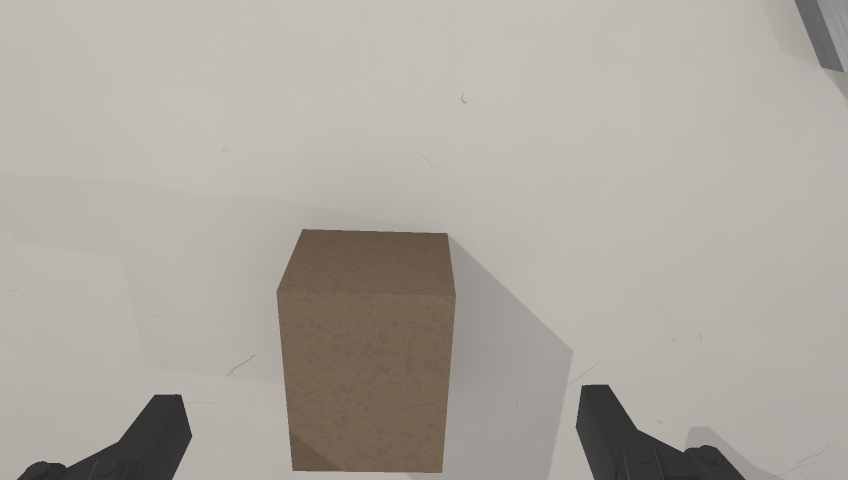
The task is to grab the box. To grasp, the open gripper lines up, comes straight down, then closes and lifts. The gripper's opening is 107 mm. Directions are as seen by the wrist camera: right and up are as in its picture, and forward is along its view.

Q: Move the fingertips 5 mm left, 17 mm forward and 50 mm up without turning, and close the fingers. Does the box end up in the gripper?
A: No

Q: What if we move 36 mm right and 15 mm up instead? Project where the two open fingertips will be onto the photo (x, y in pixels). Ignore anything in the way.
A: (318, 360) and (708, 351)

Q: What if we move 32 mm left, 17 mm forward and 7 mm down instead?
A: (105, 421) and (456, 412)

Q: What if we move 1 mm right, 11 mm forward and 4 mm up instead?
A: (208, 389) and (572, 381)

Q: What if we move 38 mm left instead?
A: (47, 415) and (440, 406)
